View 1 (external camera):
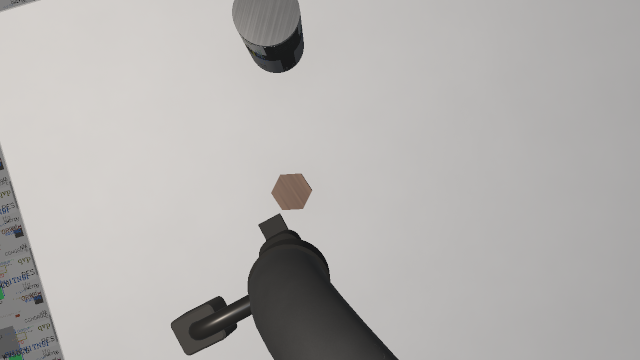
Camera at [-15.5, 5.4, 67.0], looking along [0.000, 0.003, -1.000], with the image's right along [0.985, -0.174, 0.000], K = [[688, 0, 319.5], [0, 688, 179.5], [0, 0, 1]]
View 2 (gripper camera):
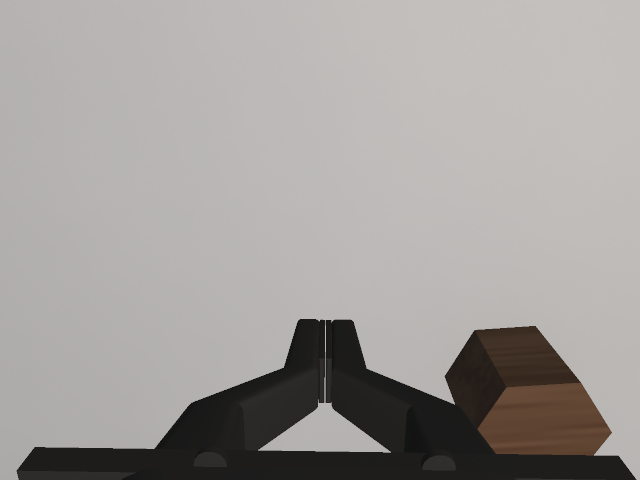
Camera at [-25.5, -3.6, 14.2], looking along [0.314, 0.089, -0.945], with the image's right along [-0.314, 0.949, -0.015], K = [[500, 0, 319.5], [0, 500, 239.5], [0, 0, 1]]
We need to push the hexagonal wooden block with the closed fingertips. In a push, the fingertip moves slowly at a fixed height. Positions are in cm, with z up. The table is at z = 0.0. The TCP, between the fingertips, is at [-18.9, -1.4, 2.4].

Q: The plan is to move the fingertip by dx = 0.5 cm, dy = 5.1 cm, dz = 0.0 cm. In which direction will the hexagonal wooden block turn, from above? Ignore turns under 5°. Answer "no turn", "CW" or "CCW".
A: no turn

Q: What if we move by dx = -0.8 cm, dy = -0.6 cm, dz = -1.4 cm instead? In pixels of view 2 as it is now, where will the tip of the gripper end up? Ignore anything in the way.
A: [314, 284]

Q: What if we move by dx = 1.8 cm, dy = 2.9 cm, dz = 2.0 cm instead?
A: [415, 473]
